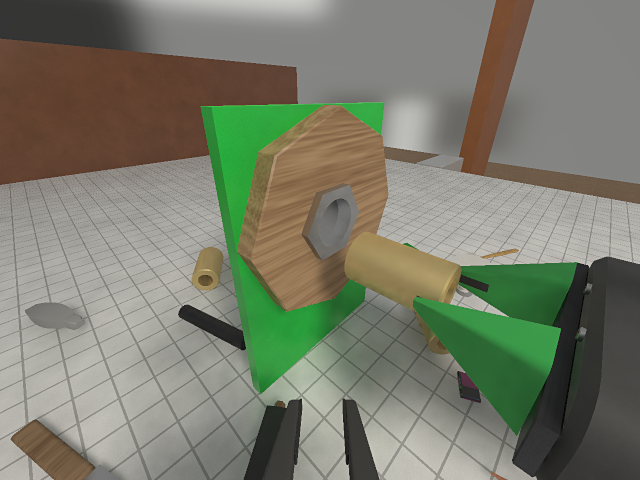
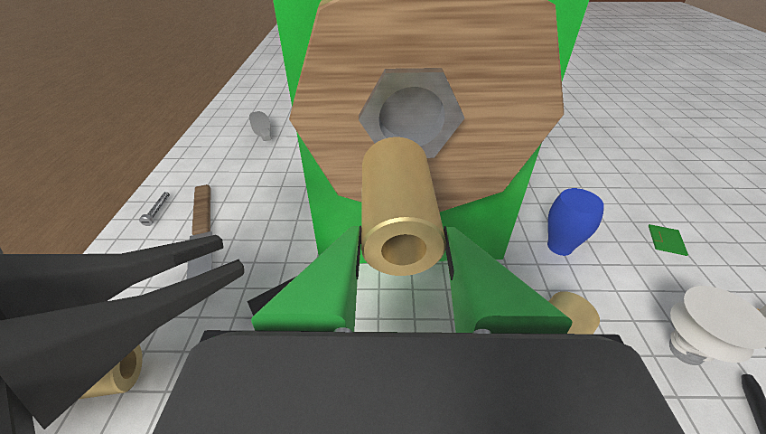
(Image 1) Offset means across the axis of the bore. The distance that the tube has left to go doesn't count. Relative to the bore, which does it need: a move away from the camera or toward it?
away
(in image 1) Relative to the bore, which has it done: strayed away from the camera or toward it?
toward
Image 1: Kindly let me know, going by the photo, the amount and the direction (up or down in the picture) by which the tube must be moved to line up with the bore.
Up, 14.6 mm
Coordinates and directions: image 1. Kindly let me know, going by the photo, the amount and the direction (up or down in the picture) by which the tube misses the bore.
Down, 14.6 mm
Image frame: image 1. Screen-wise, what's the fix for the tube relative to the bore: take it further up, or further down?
Take it further up on the screen.
